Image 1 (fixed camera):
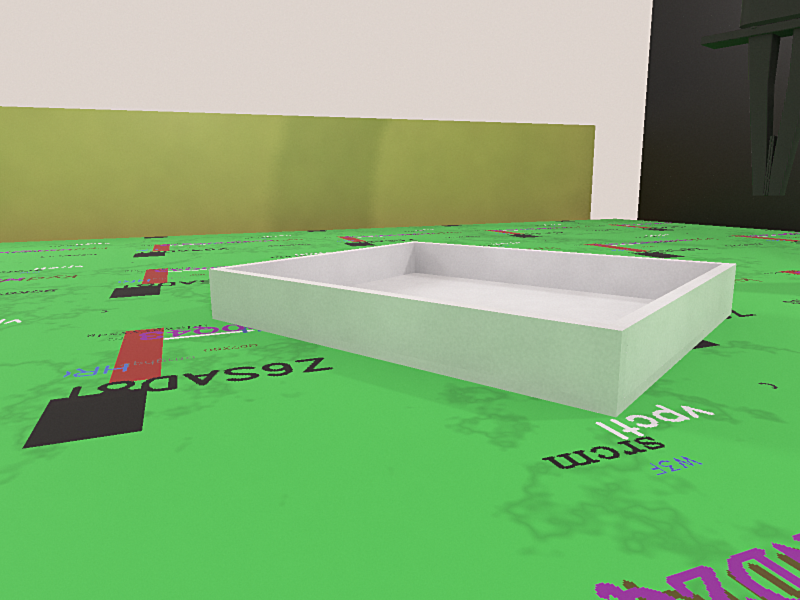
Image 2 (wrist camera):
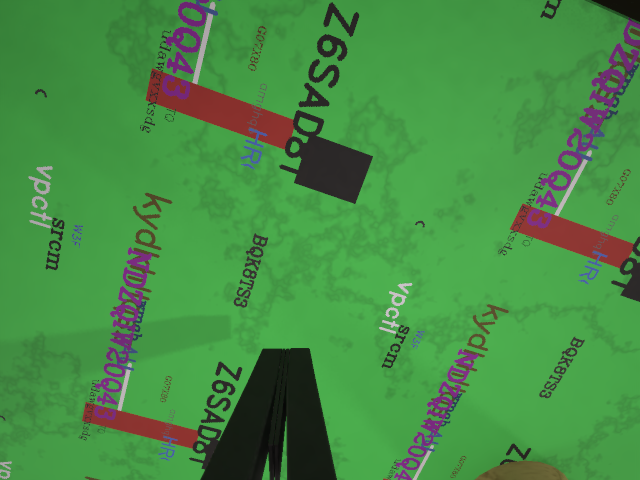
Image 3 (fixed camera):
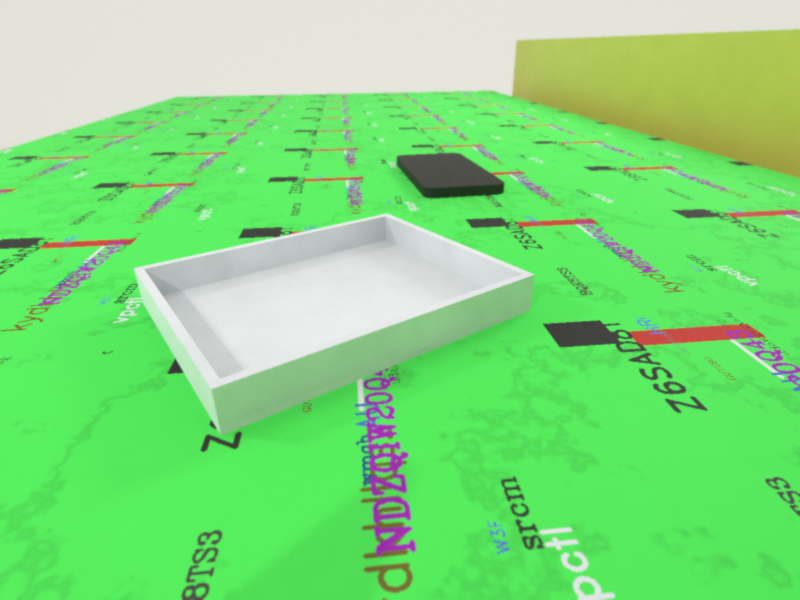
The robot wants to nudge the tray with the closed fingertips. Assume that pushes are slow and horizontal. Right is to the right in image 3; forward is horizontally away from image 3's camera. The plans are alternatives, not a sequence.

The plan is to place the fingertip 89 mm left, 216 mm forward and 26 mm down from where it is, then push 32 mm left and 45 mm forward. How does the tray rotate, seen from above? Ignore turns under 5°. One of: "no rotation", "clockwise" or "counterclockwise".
no rotation

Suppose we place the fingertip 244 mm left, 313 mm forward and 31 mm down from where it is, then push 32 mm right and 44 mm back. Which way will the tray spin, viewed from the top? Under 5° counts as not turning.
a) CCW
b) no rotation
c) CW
a

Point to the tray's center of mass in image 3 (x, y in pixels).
[331, 297]
